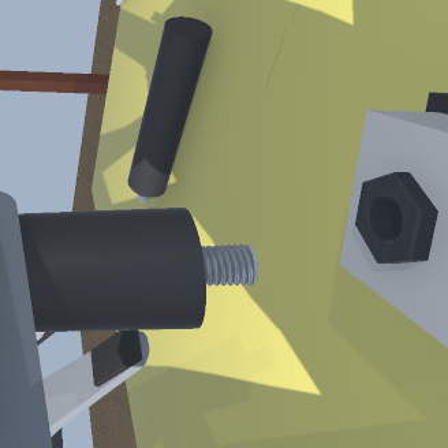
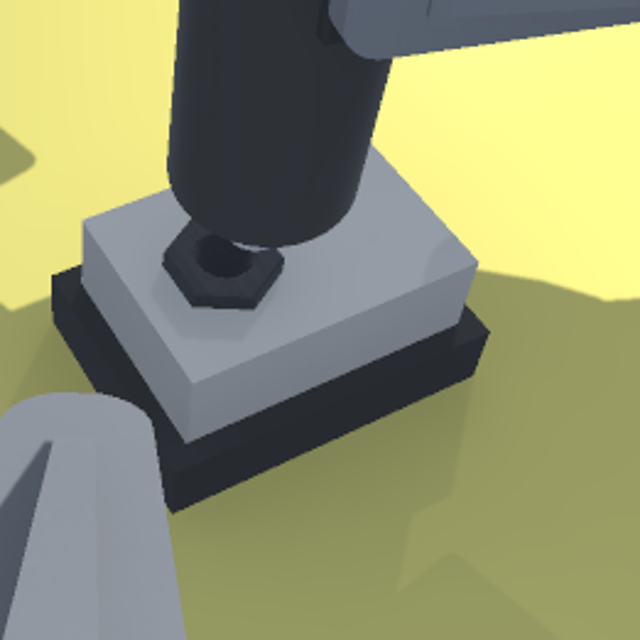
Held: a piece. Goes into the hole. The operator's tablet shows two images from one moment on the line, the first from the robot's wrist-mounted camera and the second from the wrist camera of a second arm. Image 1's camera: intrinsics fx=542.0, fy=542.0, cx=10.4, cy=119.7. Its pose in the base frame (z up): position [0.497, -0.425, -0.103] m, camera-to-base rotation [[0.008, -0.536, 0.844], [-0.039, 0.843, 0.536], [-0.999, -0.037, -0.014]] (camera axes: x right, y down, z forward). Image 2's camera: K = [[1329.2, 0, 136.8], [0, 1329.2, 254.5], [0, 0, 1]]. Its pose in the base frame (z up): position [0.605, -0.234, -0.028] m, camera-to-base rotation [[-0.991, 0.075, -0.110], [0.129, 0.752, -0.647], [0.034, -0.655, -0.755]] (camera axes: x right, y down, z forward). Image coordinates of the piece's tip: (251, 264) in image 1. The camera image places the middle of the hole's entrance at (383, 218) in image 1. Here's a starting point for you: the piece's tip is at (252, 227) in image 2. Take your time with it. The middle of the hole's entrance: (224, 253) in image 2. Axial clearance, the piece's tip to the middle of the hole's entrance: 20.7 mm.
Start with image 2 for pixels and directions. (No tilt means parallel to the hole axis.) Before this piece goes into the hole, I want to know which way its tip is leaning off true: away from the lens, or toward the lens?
Away from the lens

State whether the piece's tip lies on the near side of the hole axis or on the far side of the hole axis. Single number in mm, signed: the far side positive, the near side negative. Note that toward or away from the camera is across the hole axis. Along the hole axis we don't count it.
-13.1

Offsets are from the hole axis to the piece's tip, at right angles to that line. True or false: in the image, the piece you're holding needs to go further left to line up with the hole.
True

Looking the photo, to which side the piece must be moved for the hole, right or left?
Left

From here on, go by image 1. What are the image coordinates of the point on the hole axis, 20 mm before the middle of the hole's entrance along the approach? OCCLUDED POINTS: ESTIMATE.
(275, 214)

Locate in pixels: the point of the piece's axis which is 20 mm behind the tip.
(148, 267)

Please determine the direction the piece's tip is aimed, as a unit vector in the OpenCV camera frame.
[1.00, -0.05, -0.06]

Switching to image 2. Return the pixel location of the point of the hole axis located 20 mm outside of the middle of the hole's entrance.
(236, 156)

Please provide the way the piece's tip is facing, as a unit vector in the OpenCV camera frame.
[-0.03, 0.56, 0.82]

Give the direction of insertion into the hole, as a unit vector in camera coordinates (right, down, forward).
[-0.03, 0.66, 0.75]

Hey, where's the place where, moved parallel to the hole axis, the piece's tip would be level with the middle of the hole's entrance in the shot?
(238, 326)

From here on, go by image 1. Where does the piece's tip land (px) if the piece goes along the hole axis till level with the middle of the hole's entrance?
(354, 267)

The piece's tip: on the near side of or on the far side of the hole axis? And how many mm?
9.7 mm to the far side

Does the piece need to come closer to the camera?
Yes.
